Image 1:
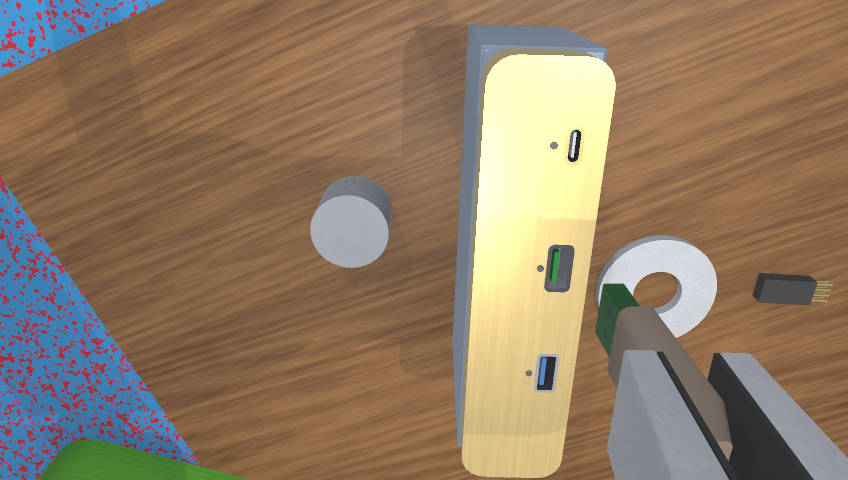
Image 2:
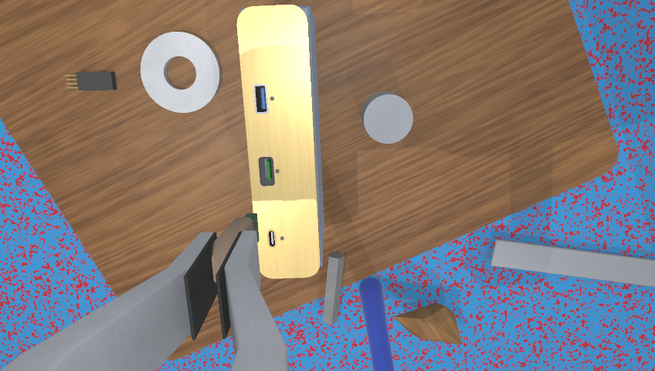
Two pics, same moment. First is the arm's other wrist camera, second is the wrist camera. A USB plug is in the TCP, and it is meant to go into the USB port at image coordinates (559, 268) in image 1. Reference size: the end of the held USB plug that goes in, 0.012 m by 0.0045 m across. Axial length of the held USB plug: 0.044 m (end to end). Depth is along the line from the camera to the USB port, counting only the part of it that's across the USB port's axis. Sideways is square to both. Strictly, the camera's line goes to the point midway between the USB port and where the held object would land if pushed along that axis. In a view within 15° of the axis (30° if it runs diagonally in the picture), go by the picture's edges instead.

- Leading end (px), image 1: (608, 308)
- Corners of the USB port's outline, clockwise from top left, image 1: (552, 248), (570, 248), (565, 288), (547, 288)
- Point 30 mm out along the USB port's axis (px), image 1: (582, 324)
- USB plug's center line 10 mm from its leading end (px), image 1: (626, 335)
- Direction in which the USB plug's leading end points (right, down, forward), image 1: [-0.07, -0.43, 0.90]
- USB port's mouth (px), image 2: (266, 171)
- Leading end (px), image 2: (253, 227)
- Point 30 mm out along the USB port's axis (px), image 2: (257, 187)
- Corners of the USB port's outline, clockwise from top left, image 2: (260, 159), (270, 158), (272, 183), (262, 183)
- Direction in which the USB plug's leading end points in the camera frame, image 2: [0.10, -0.23, 0.97]
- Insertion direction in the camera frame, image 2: [0.01, -0.26, 0.97]
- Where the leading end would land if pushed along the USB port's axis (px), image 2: (267, 196)
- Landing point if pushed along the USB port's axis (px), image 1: (566, 226)
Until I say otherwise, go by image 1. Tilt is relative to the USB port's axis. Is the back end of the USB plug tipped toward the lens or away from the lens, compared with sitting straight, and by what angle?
Away from the lens, 4°
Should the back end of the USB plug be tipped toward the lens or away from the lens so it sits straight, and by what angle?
Toward the lens, 4°
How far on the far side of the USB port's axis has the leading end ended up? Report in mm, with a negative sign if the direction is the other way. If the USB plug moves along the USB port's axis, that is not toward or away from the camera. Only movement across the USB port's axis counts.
-11.1
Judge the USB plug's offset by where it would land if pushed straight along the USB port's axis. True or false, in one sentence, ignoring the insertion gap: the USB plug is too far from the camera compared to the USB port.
False, it is not too far from the camera.
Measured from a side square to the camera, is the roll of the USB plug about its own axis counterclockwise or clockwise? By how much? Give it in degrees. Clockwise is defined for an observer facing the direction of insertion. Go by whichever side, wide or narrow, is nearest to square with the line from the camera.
35° clockwise
